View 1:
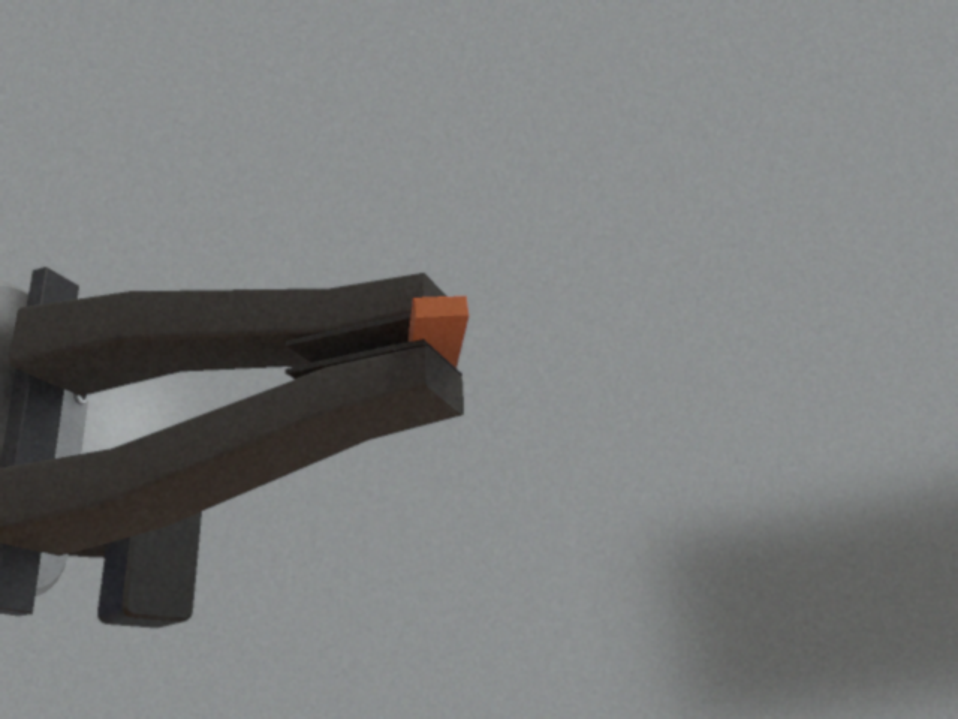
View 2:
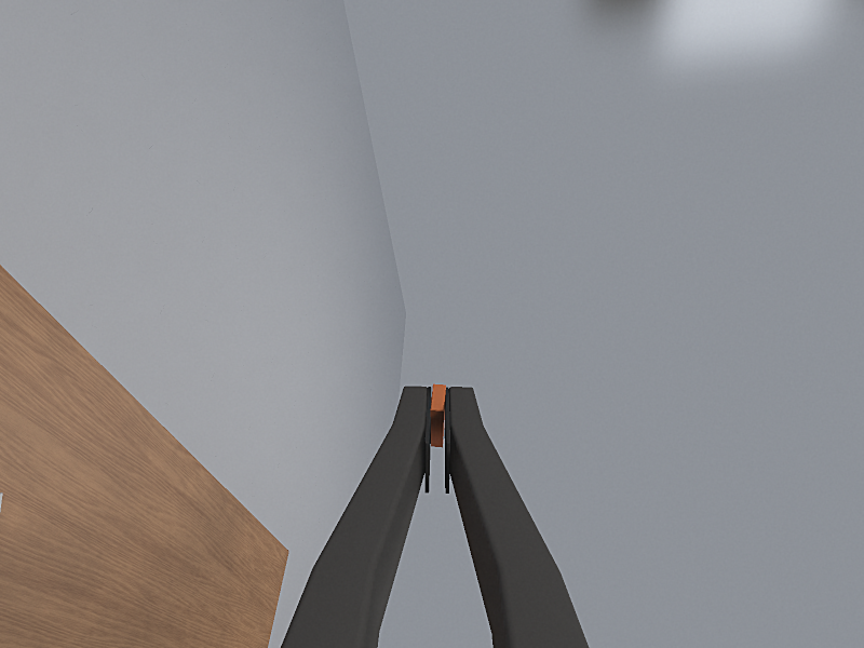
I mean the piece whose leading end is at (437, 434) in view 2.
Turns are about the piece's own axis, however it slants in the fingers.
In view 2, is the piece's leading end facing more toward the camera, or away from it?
away
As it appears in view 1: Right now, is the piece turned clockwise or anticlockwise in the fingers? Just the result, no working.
anticlockwise
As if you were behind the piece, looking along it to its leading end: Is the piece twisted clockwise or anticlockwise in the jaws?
clockwise
